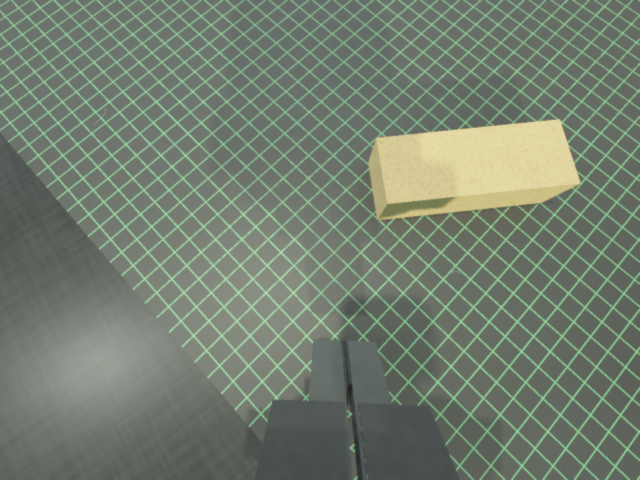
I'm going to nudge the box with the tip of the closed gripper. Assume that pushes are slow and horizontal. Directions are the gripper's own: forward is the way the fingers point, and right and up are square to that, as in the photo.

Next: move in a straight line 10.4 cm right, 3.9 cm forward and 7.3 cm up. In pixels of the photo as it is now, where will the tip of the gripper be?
(564, 174)

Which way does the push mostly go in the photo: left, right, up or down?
right

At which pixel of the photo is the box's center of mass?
(463, 172)

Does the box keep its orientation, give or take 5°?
No.

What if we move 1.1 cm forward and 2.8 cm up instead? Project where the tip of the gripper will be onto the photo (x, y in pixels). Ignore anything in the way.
(345, 278)

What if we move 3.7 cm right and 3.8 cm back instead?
(474, 430)
